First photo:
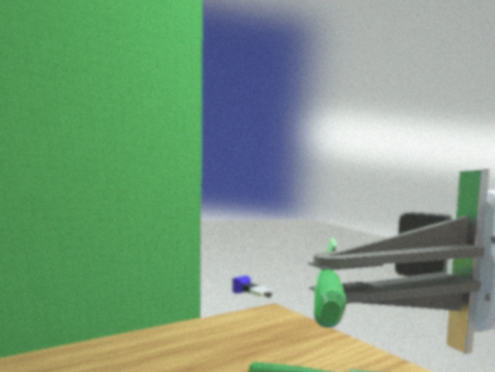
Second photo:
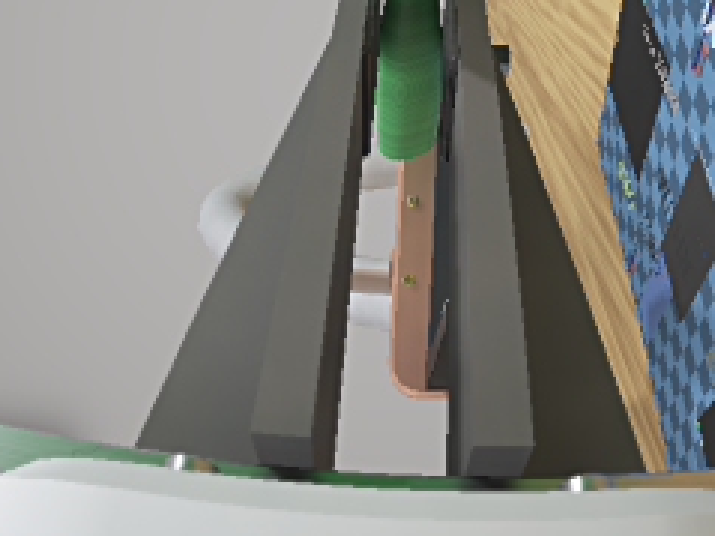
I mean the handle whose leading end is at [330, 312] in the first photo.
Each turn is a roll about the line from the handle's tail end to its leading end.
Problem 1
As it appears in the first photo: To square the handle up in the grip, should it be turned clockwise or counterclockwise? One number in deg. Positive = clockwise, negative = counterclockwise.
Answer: -20.1
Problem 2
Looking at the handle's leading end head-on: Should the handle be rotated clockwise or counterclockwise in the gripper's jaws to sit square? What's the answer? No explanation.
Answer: counterclockwise
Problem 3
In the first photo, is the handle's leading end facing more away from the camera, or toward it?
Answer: toward
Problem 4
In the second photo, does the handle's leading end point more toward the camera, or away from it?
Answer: away
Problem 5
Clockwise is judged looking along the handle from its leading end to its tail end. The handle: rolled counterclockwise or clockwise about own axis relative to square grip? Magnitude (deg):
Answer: 20.1° clockwise
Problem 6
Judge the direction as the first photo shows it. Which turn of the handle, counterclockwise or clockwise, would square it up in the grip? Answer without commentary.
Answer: counterclockwise
